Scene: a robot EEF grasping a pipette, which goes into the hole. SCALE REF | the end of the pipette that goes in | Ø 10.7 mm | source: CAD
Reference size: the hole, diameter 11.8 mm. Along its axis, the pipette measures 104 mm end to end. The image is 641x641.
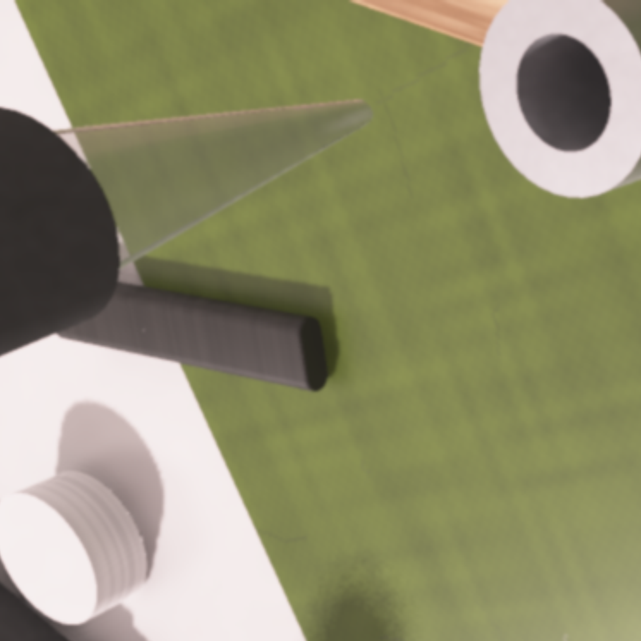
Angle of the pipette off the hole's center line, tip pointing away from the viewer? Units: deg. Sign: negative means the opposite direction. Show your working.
If it were straight, the pipette would be seen about 44° from end-on
It's seen about 39° from end-on
Its rear end leans 44 - 39 = 5° toward the viewer, so its tip points away from the viewer
Answer: 5
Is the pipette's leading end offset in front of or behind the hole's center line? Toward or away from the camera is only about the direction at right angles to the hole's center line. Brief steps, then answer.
Tip at [362, 112], hole at [563, 93]
Gap along the axis ≈ 24.8 mm
Pushed straight in, it lands at [531, 75]
Its miss has a component of 25.7 px away from the viewer
Scale that way ≈ 7.83 px/mm
Offset = 25.7 / 7.83 = 3.3 mm
Answer: Behind
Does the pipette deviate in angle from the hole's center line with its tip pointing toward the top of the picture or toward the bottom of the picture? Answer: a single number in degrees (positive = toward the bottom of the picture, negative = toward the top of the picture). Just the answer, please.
-4
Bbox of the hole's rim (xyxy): [516, 33, 611, 152]
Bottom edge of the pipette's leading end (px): [366, 124]
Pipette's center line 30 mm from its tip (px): [99, 196]
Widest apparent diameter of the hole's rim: 121 px
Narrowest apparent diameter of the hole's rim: 92 px
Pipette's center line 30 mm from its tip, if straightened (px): [60, 176]
